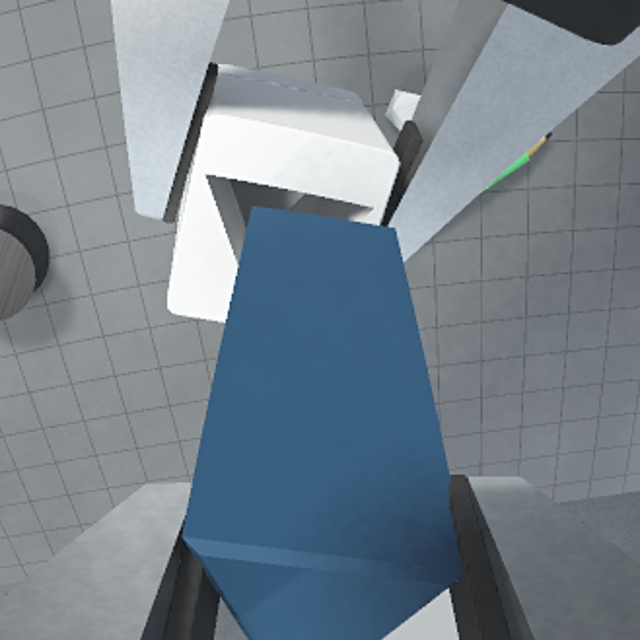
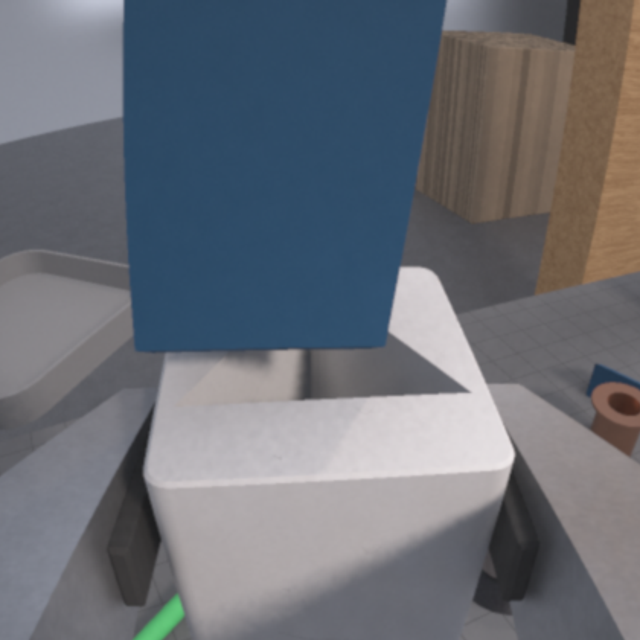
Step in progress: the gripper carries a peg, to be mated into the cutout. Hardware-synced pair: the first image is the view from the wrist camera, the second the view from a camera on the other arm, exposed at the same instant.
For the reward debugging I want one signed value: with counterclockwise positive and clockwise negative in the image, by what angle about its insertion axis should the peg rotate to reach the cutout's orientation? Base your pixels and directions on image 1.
-5°
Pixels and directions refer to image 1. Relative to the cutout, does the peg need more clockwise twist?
Yes.
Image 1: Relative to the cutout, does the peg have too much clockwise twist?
No.
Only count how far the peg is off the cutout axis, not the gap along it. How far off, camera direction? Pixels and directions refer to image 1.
2.7 mm too far from the camera.
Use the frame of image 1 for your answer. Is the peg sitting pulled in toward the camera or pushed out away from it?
Pushed out away from the camera, 2.7 mm.
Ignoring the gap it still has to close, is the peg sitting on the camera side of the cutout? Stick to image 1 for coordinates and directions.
No
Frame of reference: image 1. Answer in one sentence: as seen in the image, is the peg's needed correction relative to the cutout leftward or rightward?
Its needed correction is leftward.
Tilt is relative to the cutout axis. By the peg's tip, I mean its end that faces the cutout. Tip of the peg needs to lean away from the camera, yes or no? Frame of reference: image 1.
No
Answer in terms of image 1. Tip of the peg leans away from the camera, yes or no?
Yes
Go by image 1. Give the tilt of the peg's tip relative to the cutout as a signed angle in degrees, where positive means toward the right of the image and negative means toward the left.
+5°
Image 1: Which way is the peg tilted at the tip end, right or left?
Right
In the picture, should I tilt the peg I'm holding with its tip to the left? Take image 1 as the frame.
Yes
